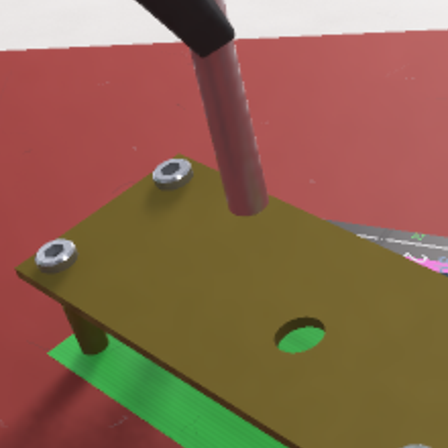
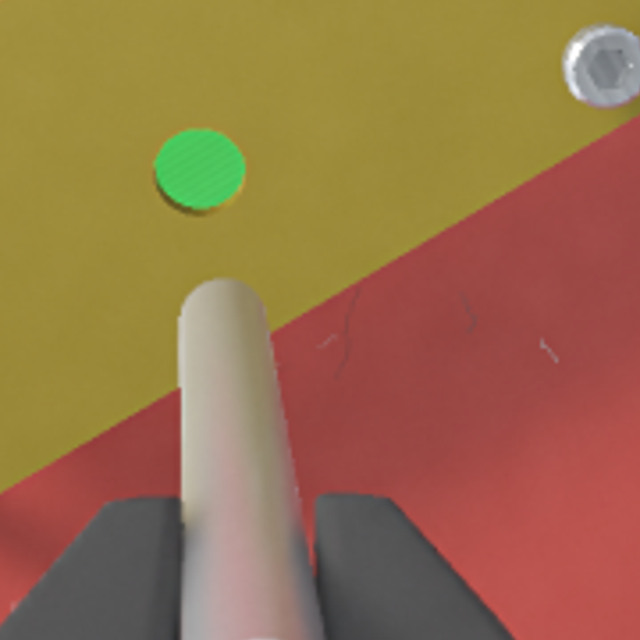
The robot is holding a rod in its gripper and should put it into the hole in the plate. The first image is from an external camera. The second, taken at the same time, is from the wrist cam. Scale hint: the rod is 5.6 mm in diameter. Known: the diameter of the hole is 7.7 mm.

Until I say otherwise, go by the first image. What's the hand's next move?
Swing the rod's rear end 4° to the left and 3° further from the camera, pivoting on its tip. Move the rod 1.0 mm to the right and 2.3 mm further from the camera. Then slide it straight in.
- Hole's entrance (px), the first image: (299, 334)
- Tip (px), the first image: (249, 205)
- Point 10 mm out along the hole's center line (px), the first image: (282, 282)
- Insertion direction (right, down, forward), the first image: [0.24, 0.79, 0.57]
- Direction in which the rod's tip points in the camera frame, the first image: [0.16, 0.78, 0.60]
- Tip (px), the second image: (223, 317)
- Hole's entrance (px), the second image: (199, 173)
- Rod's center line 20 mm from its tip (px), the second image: (236, 462)
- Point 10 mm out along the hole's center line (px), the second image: (195, 216)
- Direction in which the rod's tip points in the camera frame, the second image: [-0.08, -0.12, 0.99]
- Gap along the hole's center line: 25.8 mm
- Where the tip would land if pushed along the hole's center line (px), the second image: (227, 183)
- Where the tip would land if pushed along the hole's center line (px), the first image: (296, 346)
